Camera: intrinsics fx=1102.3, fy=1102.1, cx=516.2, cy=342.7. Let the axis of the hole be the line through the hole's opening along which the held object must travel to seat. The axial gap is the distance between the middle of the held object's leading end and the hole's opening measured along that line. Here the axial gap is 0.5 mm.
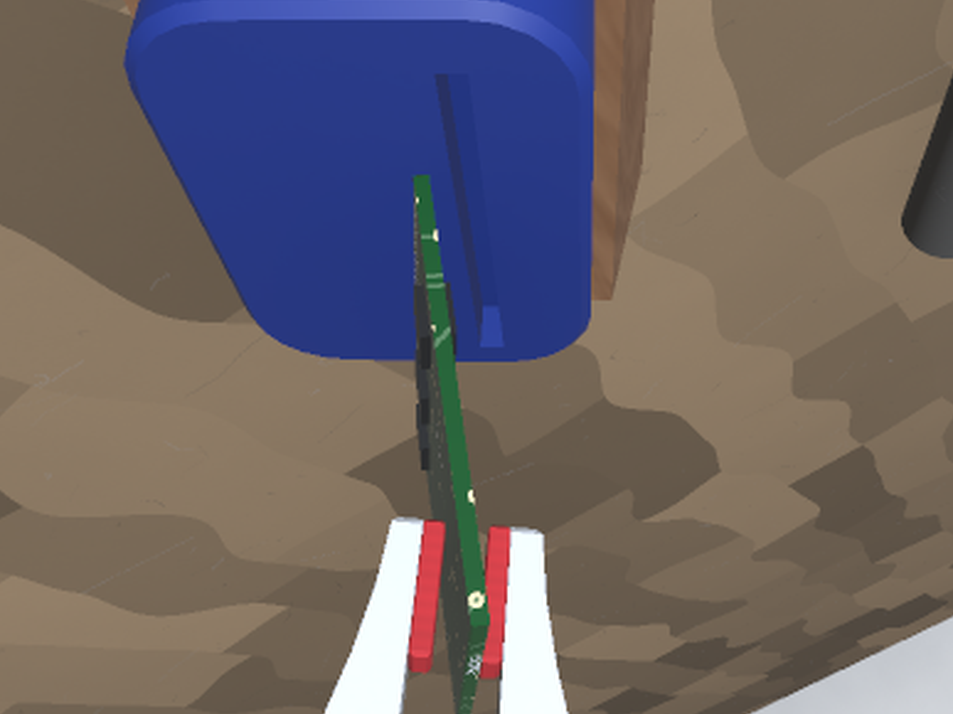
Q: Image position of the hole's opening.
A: [475, 235]
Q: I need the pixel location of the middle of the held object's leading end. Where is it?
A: [421, 298]
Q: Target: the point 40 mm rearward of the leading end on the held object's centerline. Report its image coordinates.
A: [463, 633]
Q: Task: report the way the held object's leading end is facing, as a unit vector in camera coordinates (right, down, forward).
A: [-0.15, -0.88, 0.46]
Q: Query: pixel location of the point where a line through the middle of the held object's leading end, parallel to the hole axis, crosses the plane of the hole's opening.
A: [422, 294]
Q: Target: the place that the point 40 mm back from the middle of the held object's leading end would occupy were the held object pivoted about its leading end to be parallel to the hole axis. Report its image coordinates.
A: [387, 635]
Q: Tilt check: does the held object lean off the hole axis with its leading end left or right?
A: Left
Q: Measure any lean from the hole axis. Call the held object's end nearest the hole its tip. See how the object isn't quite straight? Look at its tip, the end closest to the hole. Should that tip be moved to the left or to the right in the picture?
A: Right
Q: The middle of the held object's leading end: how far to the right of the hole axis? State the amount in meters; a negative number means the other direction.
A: -0.0054
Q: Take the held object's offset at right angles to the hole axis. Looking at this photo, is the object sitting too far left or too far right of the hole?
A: It's sitting too far left.
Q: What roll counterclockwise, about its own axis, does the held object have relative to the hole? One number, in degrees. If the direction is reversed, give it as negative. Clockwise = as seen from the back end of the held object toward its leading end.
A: -7
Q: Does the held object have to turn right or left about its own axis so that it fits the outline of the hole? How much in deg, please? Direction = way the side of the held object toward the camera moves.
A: Left, 7 degrees
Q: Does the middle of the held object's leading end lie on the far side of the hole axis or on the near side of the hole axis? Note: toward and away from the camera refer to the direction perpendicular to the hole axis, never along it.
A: Far side
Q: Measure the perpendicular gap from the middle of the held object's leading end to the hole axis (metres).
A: 0.0146 m
